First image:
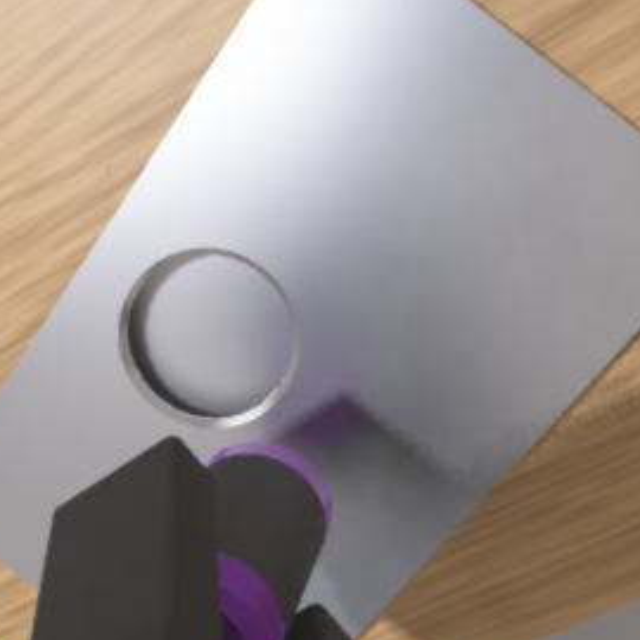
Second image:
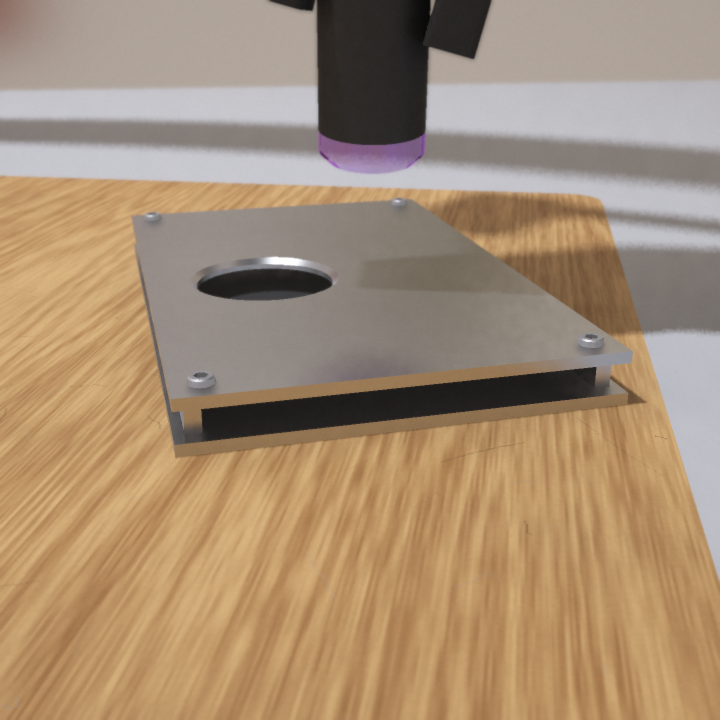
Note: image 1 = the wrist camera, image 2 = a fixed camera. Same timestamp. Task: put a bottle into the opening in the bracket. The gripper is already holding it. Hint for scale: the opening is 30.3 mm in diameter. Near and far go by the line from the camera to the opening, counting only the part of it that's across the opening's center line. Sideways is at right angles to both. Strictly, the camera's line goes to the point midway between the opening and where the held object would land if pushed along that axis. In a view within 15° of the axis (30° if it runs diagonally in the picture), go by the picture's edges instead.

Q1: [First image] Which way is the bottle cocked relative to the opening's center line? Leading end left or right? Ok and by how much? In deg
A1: Right, 3 degrees
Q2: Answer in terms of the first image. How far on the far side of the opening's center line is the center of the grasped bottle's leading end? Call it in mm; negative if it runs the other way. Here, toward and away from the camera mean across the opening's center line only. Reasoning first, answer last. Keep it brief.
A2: The first image: leading end at (265, 499), opening at (207, 340)
The second image: leading end at (371, 159), opening at (264, 277)
Let g be the gap along the axis, d the offset away from the first image's camera, and s the offset to the right in the first image
s ≈ 21.0 mm
In the first image it looks 14.9 mm out along the axis: 0.3 g + 0.94 d - 0.16 s = 14.9
In the second image it looks 24.3 mm out along the axis: 0.96 g - 0.27 d + 0.09 s = 24.3
Solving: g = 26.4 mm, d = 11.0 mm
Answer: +11.0
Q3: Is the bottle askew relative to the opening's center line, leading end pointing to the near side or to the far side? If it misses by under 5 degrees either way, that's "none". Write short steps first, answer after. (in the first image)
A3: If it were straight, the bottle would be seen about 23° from end-on
It's seen about 31° from end-on
Its back end leans 31 - 23 = 8° to the far side, so its leading end points to the near side
Answer: Near side
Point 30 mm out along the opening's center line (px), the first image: (172, 387)
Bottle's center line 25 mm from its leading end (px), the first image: (223, 579)
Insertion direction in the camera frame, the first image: [0.19, -0.35, 0.92]
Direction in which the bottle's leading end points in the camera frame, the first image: [0.29, -0.43, 0.85]
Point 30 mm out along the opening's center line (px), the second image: (259, 141)
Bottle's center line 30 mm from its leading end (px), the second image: (373, 11)
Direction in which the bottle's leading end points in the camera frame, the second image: [-0.01, 0.87, 0.50]
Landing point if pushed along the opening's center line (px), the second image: (371, 279)
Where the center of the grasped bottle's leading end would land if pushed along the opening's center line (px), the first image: (284, 446)
